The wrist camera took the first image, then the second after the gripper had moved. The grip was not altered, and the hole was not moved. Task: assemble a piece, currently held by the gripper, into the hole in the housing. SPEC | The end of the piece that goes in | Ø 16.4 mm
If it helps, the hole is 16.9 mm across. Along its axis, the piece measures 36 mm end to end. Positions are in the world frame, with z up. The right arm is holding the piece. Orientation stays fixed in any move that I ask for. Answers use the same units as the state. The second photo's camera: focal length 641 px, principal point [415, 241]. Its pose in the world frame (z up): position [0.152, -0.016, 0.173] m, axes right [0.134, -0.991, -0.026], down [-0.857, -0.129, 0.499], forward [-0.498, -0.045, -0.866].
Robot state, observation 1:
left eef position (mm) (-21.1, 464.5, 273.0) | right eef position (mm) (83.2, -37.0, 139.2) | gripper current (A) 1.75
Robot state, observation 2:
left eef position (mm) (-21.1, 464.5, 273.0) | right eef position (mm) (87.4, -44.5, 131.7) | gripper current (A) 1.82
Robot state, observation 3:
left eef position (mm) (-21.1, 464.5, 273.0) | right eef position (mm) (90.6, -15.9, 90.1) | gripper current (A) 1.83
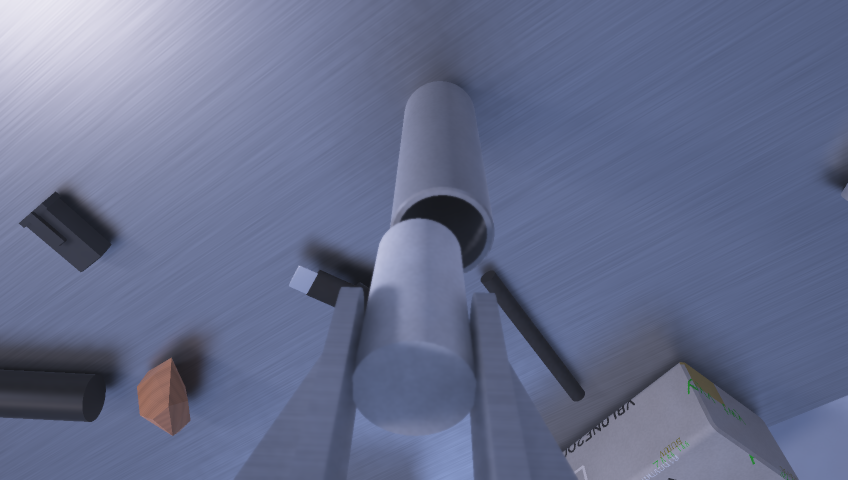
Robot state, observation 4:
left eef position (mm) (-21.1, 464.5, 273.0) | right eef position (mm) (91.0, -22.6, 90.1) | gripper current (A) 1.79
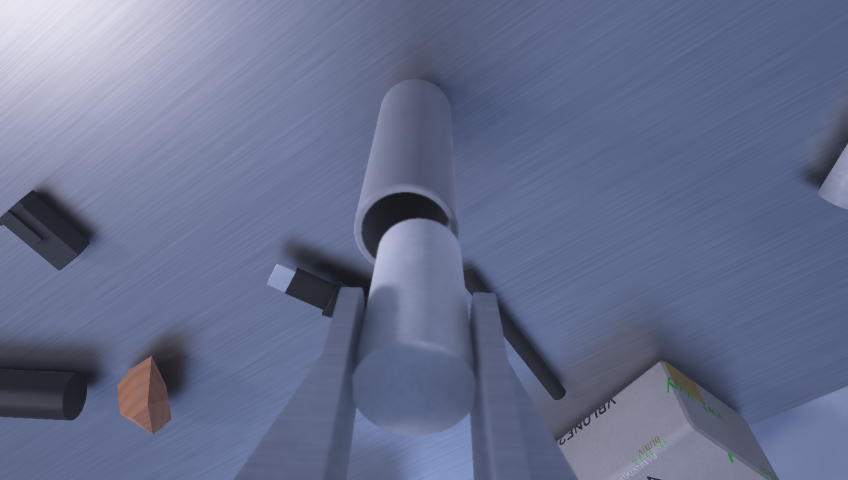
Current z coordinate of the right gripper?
90.1
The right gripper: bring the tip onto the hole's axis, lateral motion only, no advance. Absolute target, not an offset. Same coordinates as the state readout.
(94.1, -19.6, 90.1)
